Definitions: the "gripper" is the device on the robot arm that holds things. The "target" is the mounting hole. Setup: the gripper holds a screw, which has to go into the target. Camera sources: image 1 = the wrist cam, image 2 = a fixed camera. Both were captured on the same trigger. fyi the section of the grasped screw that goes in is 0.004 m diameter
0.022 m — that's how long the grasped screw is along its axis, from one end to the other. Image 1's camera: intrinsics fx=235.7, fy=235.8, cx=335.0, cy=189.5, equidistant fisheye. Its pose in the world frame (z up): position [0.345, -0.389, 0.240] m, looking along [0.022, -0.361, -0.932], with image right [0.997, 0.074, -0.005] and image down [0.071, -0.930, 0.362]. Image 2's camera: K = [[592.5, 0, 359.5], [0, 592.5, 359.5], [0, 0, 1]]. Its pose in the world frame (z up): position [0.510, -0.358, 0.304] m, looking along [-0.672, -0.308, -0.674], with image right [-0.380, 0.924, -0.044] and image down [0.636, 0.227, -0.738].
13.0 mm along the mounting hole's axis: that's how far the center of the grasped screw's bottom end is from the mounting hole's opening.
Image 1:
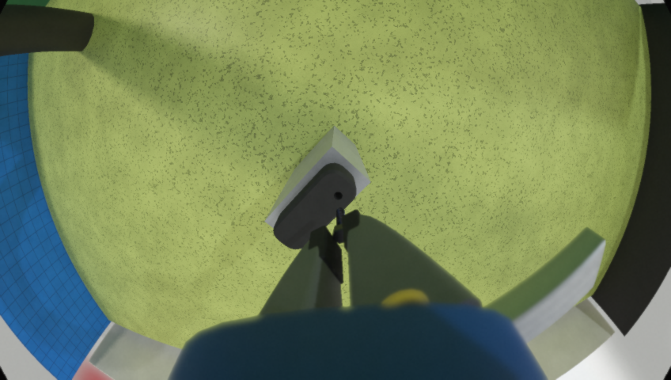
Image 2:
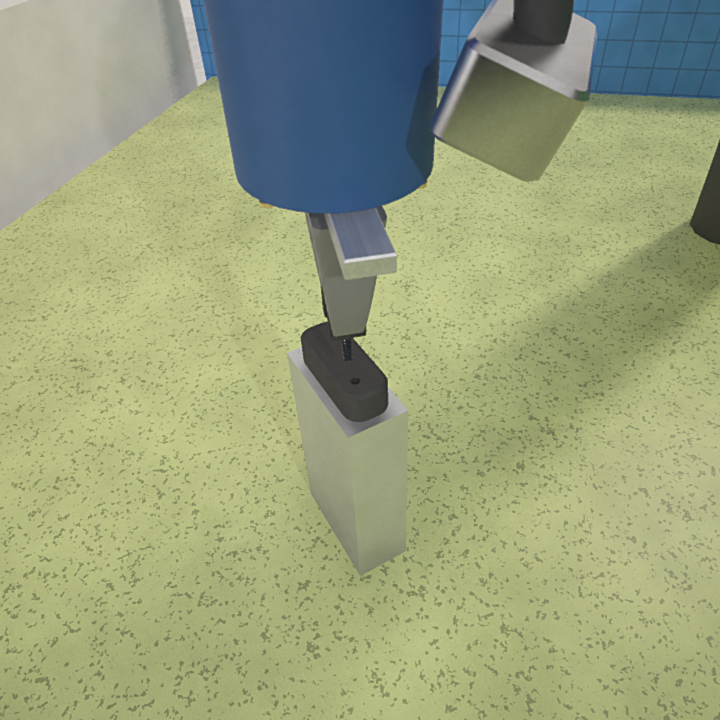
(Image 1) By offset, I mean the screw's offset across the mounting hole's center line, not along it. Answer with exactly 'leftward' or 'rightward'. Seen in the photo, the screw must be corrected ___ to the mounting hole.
leftward
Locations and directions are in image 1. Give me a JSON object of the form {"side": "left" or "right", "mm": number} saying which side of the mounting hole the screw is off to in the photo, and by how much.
{"side": "right", "mm": 1}
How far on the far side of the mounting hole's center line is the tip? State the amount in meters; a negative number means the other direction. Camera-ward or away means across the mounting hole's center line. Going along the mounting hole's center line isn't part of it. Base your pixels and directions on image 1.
0.002
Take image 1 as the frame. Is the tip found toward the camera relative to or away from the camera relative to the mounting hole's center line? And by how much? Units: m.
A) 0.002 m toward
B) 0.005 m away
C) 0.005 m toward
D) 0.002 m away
D
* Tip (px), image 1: (340, 211)
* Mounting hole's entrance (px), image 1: (338, 195)
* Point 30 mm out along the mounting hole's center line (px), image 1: (338, 225)
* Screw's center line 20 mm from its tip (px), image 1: (341, 234)
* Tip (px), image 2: (347, 358)
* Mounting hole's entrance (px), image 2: (355, 381)
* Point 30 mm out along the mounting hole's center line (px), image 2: (351, 325)
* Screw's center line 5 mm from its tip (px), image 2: (347, 349)
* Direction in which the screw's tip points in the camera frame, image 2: [0.04, 0.74, 0.67]
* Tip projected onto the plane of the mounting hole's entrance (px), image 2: (349, 381)
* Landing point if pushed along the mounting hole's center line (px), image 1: (340, 199)
